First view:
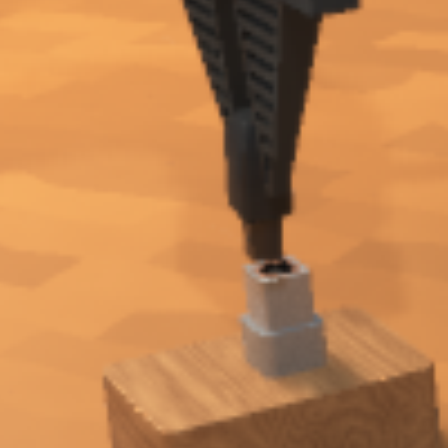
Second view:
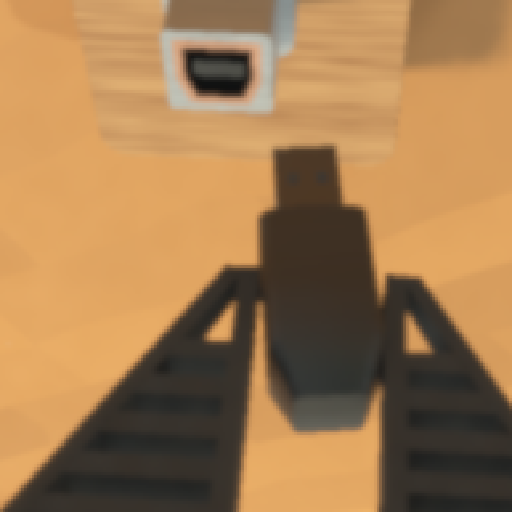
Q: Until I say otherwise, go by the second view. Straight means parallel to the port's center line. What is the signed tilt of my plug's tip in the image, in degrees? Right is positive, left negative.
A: -8°

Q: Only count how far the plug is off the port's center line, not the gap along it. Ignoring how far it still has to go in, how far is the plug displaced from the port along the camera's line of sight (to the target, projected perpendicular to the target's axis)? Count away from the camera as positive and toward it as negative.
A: +6 mm

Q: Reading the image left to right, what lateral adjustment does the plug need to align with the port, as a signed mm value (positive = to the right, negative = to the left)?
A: -12 mm

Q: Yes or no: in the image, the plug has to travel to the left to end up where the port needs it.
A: Yes

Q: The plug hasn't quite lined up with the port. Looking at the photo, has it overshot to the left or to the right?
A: It has overshot to the right.
